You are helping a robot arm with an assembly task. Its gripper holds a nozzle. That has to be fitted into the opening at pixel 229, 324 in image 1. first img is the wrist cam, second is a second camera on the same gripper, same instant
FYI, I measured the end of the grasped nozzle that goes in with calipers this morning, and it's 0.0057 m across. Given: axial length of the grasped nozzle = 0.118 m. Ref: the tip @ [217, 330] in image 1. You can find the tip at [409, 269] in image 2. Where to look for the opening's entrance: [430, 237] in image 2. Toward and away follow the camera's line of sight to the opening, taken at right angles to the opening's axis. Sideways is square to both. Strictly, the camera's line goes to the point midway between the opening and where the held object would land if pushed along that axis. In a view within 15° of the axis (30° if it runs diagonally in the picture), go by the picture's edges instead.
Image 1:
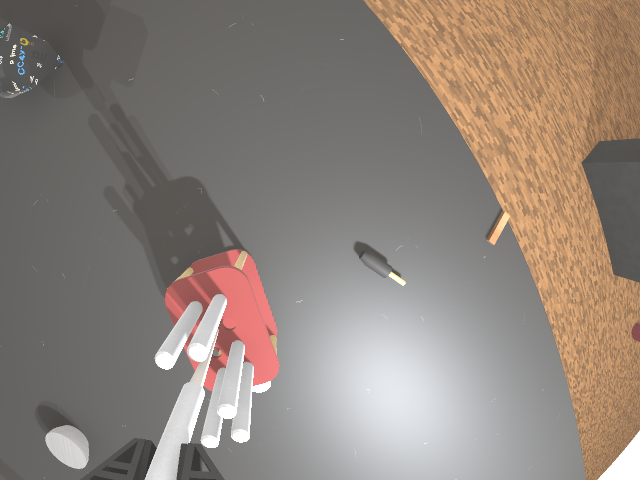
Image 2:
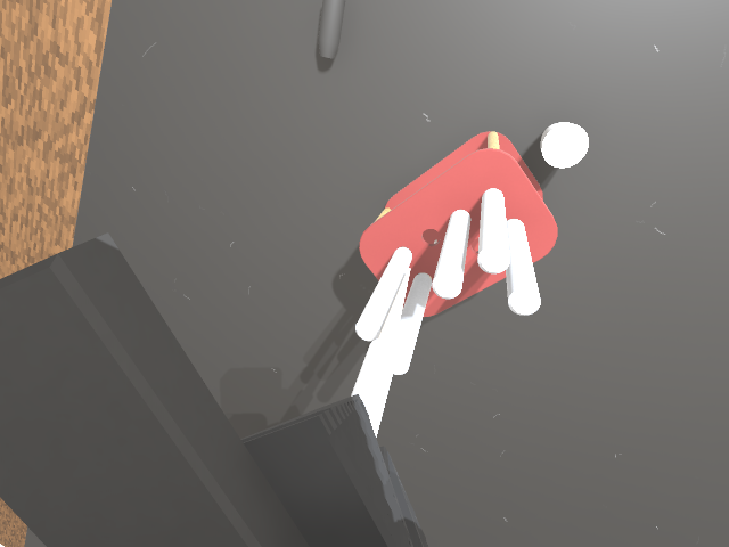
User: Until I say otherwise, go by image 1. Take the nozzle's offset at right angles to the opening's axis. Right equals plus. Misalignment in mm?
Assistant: -4.9 mm
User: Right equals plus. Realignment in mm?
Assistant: 4.9 mm
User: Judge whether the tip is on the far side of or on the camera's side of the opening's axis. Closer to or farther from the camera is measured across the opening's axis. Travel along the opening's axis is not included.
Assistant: camera's side
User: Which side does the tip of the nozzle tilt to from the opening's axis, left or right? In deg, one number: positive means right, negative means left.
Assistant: 1
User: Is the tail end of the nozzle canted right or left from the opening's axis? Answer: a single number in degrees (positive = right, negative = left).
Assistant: -1
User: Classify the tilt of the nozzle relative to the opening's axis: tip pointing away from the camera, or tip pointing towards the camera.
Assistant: towards
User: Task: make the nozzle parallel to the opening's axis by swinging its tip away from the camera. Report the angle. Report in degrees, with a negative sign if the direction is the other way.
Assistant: 2
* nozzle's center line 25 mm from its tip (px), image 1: [208, 353]
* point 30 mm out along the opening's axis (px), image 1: [222, 347]
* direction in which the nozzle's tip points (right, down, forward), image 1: [-0.11, -0.17, 0.98]
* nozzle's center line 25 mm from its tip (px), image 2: [399, 300]
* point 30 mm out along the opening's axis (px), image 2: [421, 265]
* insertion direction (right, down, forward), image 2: [0.26, -0.42, 0.87]
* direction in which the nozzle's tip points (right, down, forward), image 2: [0.23, -0.45, 0.87]
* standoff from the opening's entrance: 23.9 mm
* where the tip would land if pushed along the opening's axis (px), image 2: [418, 247]
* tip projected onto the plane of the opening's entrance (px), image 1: [223, 313]
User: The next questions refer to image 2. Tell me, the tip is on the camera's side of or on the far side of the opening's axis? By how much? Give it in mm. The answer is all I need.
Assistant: 6.4 mm to the far side
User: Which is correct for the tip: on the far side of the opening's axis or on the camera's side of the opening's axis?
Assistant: far side
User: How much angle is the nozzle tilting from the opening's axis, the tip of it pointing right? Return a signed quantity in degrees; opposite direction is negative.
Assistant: -2
